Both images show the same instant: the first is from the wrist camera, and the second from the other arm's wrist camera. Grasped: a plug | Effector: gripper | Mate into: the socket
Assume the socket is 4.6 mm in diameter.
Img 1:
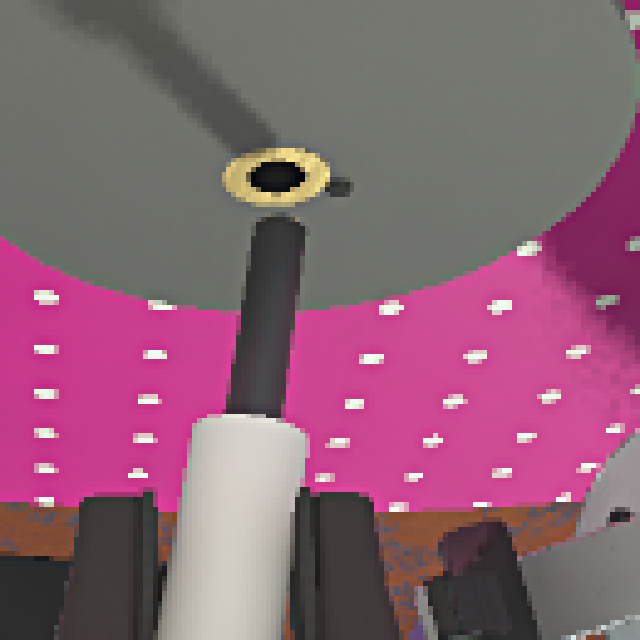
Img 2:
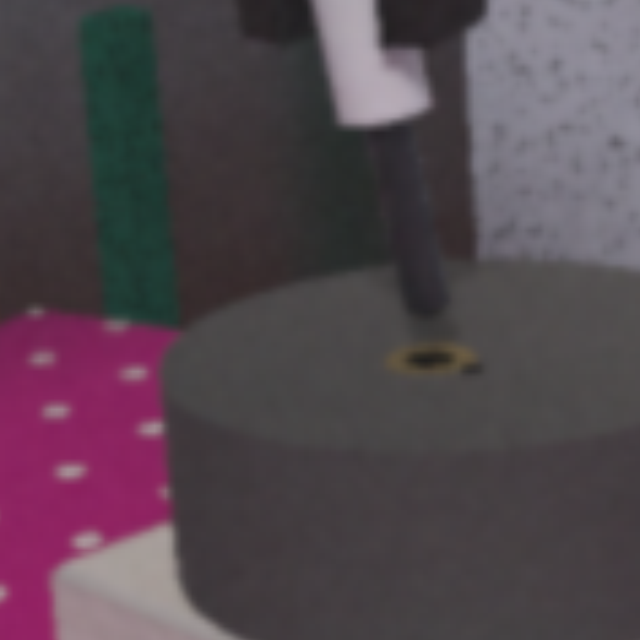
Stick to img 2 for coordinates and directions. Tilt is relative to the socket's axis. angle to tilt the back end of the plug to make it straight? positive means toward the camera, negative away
+2°
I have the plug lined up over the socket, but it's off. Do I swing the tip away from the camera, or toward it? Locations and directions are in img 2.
Away from the camera.
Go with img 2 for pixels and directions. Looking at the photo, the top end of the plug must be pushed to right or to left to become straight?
right
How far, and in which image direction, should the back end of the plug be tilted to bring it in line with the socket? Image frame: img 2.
9° to the right
